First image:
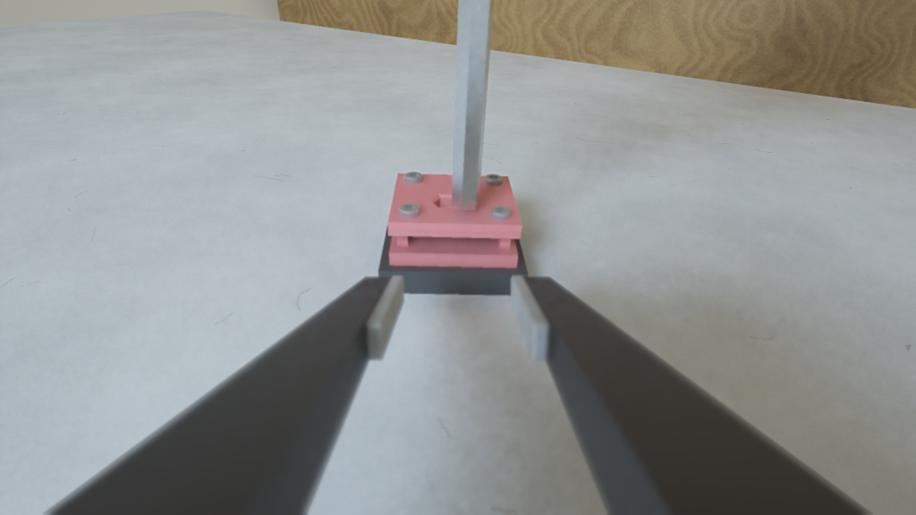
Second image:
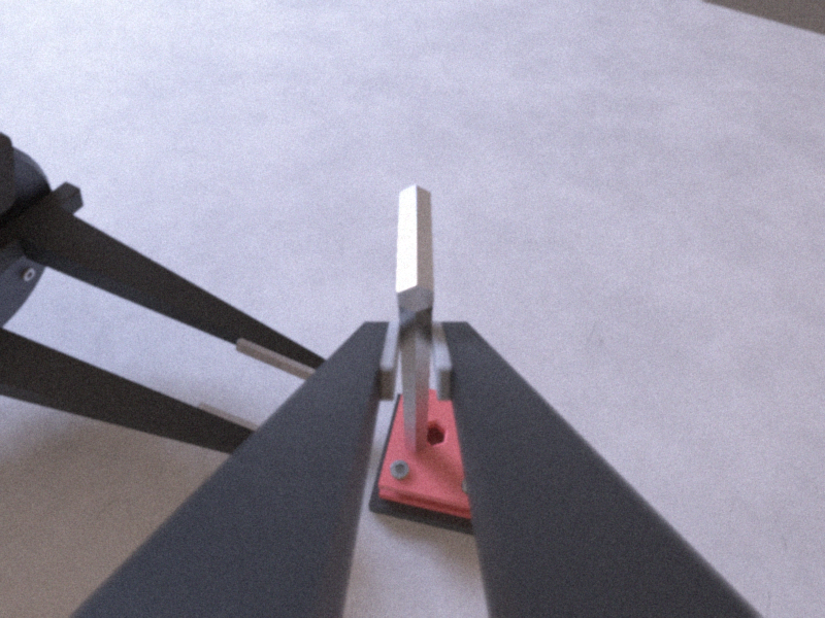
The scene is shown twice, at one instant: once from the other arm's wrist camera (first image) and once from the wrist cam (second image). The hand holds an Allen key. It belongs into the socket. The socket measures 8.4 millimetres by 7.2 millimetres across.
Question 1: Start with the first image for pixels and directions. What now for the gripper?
Swing the Allen key's upper end 3° to the far side, pivoting on its tip. Roll it 12° clockwise, as seen from its upper end. Move the Allen key 5 mm left and 5 mm to the far side. Then push it straight in.
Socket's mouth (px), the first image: (447, 200)
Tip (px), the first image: (465, 205)
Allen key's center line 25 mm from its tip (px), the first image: (469, 118)
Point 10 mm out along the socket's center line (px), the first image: (448, 169)
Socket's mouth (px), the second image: (434, 433)
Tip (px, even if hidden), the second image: (415, 442)
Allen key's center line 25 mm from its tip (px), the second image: (415, 406)
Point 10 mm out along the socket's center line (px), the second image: (436, 420)
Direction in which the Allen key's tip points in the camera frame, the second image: [0.00, 0.63, 0.77]
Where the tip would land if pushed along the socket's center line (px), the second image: (415, 443)
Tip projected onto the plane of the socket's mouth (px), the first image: (464, 209)
